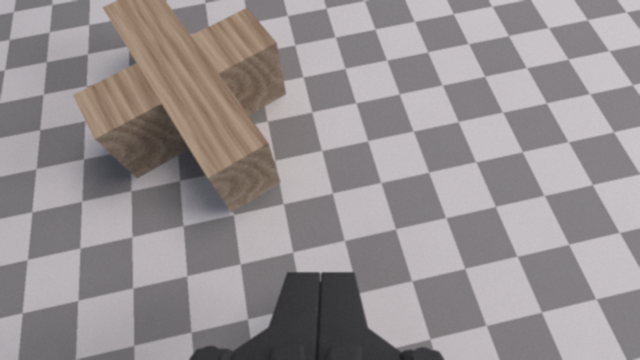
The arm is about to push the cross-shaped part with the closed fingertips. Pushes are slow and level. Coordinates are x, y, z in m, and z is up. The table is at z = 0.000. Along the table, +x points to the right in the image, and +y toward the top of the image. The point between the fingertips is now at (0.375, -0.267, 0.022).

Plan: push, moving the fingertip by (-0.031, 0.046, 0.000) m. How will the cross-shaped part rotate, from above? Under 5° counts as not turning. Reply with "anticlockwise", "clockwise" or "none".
none

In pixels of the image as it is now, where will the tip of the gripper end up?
(223, 138)

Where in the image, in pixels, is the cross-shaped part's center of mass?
(191, 94)

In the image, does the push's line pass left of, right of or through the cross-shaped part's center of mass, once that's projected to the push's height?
Through it
